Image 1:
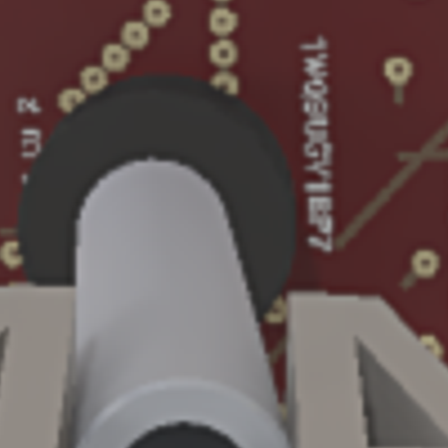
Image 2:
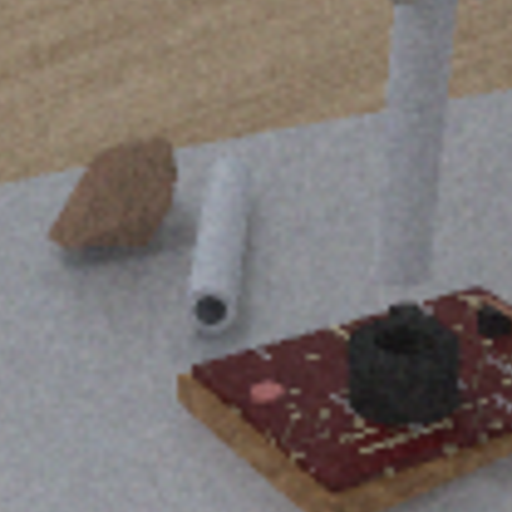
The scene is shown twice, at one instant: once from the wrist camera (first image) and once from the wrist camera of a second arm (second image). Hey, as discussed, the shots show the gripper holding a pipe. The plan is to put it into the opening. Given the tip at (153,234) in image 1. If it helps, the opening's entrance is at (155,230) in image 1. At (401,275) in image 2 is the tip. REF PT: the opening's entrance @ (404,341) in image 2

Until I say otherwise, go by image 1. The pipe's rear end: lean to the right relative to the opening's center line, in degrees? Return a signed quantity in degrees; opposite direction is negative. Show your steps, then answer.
Tip at (153,234)
50 mm back along its center line: (172,400)
If it were straight, that would be at (112,397)
The difference has a component of 60.6 px to the right
At about 19.45 px/mm, that's 60.6 / 19.45 = 3.1 mm
Its rear end leans asin(3.1 / 50) = 4° that way, so its tip points to the left
=> 4
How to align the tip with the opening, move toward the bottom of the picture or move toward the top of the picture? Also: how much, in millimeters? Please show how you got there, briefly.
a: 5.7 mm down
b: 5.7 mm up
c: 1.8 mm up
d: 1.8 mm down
Tip at (153,234), opening at (155,230)
Gap along the axis ≈ 12.2 mm
Pushed straight in, it lands at (160,207)
Its miss has a component of 23.7 px toward the top of the picture
Scale that way ≈ 13.49 px/mm
Offset = 23.7 / 13.49 = 1.8 mm
=> d
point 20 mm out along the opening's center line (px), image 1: (143,280)
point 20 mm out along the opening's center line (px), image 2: (406,238)
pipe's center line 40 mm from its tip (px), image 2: (420,57)
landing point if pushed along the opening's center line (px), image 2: (400,337)
